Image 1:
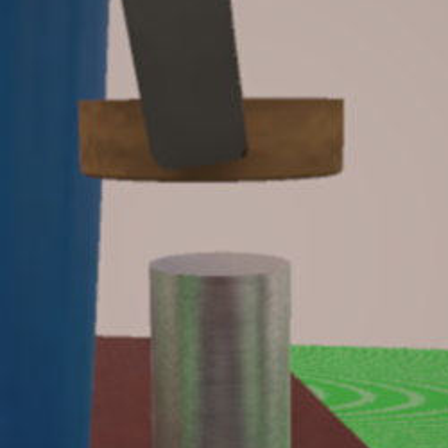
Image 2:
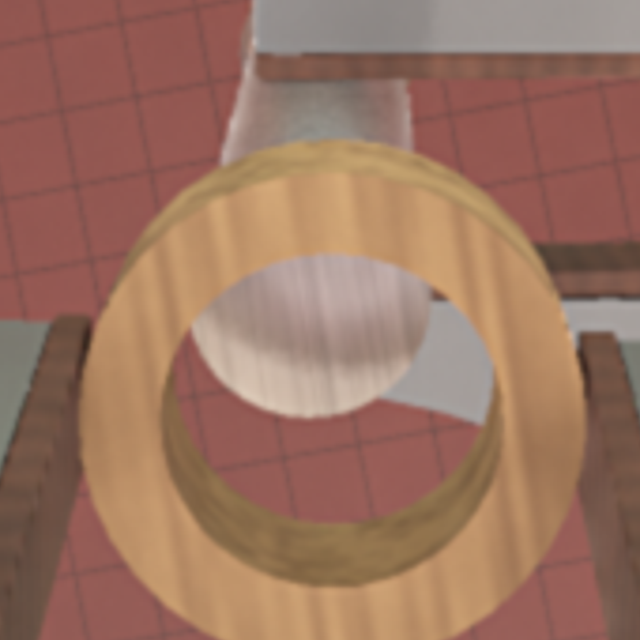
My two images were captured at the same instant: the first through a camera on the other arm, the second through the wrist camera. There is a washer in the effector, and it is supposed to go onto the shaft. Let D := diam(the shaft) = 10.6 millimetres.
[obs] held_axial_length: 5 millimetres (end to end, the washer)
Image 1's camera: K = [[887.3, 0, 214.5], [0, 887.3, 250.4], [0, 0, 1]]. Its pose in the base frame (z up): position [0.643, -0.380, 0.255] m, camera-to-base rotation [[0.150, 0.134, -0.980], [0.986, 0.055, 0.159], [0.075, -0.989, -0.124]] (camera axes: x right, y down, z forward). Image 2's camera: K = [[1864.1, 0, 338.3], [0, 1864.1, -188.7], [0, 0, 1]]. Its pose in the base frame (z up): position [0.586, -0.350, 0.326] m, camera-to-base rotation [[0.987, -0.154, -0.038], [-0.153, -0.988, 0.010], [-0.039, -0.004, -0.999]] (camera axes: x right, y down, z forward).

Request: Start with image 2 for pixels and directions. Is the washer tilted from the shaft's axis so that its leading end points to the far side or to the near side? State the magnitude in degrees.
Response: 0°
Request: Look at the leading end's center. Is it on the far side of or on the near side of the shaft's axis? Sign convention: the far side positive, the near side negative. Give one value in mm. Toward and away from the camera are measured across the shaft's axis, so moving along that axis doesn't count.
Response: 0.5
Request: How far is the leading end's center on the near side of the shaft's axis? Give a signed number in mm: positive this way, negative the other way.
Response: -0.5
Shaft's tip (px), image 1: (219, 263)
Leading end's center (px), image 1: (212, 172)
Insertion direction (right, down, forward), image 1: [0.01, 0.99, 0.15]
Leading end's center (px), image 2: (333, 369)
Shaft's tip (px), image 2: (309, 298)
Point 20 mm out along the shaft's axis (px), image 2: (294, 506)
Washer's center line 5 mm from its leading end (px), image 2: (332, 420)
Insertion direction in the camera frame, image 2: [0.01, -0.08, 1.00]
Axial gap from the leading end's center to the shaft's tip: 6.8 mm
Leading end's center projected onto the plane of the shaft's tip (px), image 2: (335, 310)
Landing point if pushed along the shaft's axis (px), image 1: (212, 265)
